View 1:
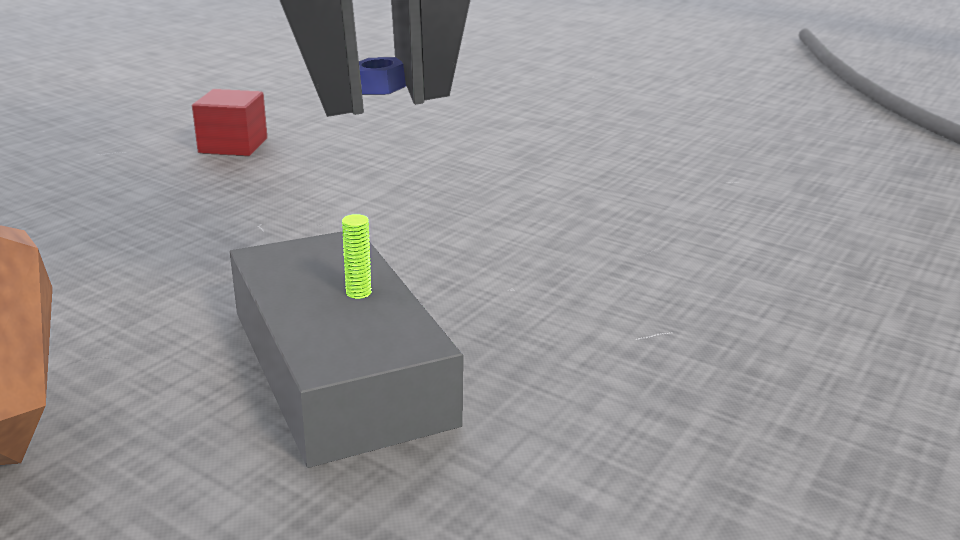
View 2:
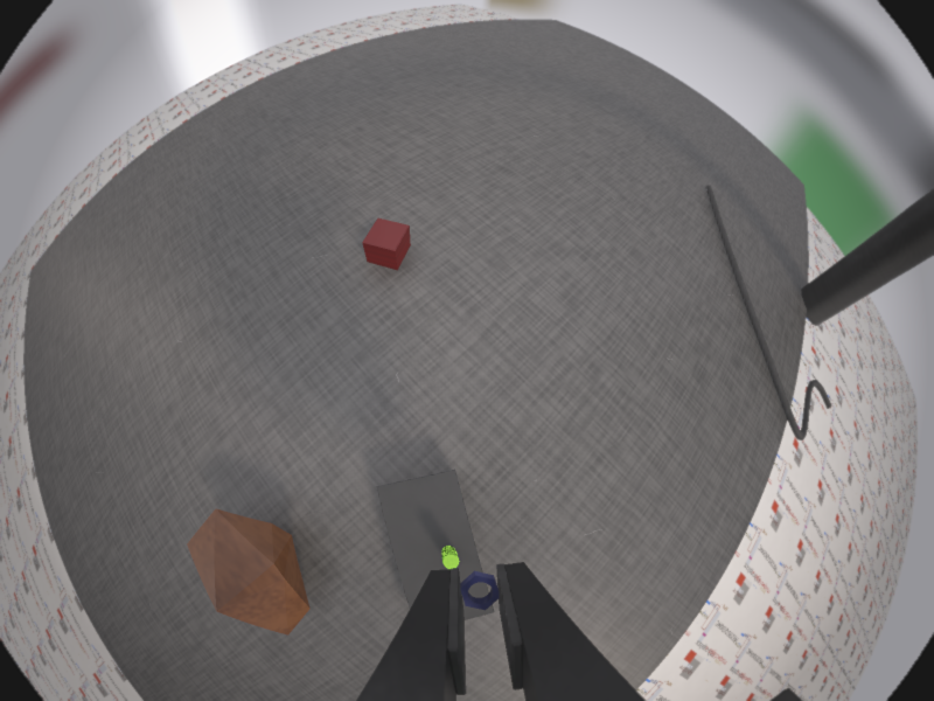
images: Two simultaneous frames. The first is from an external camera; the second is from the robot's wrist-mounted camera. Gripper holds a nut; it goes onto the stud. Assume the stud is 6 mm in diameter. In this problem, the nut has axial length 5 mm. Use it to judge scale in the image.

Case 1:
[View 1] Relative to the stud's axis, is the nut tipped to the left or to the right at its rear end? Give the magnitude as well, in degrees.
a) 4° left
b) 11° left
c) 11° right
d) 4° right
a

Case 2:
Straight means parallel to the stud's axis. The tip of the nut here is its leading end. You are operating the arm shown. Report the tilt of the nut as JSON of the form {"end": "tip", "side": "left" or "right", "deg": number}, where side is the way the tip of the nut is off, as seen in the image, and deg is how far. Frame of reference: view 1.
{"end": "tip", "side": "right", "deg": 4}
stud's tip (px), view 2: (451, 561)

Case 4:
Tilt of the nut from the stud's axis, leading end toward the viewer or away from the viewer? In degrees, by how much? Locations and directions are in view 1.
away, 1°
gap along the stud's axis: 29.6 mm
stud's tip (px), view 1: (355, 219)
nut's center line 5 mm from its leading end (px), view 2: (480, 593)
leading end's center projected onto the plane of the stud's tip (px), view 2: (468, 564)
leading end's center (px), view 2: (479, 587)
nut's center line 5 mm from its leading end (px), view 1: (377, 64)
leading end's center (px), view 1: (380, 88)
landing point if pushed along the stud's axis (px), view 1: (384, 219)
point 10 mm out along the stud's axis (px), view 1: (353, 176)
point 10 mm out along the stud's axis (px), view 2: (452, 568)
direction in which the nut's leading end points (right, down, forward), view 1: [0.05, 0.88, 0.48]

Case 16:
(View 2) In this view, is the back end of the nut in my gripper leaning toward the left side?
Yes

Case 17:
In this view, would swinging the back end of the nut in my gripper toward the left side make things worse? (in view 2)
Yes

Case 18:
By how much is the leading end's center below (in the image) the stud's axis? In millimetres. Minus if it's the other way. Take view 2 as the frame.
+1.0

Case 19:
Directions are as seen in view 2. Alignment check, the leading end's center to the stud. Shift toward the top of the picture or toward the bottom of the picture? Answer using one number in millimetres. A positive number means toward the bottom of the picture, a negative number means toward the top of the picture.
-1.0
